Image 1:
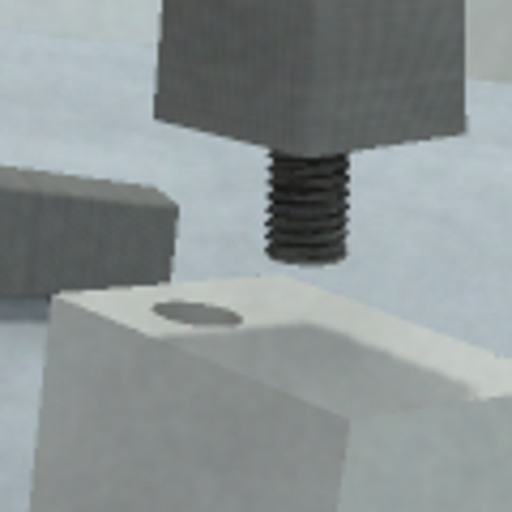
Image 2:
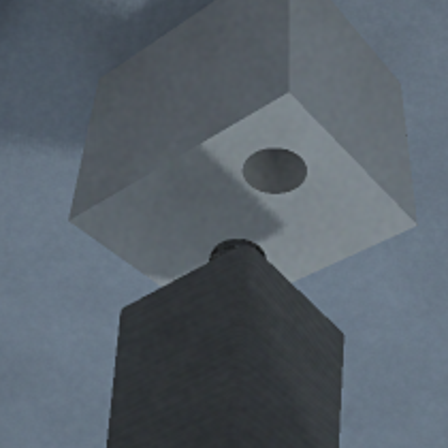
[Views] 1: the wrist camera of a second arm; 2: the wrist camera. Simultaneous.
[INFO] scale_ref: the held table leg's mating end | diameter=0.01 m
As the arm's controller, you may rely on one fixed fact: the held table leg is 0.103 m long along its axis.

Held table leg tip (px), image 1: [305, 256]
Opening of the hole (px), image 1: [197, 314]
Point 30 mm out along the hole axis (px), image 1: [229, 64]
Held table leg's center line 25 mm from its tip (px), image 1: [313, 40]
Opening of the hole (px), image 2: [274, 171]
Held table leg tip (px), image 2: [238, 257]
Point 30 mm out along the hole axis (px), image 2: [272, 316]
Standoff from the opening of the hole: 10 mm
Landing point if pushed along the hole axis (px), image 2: [240, 214]
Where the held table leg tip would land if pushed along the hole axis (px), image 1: [294, 337]
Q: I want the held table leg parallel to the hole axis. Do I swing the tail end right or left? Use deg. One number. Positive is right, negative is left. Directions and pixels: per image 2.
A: 1
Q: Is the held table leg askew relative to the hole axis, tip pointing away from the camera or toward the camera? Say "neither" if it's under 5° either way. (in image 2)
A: Away
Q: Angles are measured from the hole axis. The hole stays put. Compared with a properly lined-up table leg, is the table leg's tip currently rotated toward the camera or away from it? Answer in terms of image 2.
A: The tip is rotated 6° away from the camera.
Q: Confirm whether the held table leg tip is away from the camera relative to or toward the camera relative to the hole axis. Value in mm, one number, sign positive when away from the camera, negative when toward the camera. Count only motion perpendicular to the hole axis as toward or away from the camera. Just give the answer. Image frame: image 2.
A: 11
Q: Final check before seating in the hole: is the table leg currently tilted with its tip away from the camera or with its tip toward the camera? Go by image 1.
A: It is tilted with its tip 2° away from the camera.
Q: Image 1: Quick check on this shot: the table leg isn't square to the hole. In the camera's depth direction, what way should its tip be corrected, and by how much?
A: Toward the camera, 2°
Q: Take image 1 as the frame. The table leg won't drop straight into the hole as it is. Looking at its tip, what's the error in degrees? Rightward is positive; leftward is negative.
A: +6°
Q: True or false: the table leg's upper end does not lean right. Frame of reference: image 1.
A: true
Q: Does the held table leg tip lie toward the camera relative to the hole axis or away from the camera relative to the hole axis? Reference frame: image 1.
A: Toward
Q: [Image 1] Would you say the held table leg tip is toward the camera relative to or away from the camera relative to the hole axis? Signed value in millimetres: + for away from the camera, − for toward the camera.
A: -5
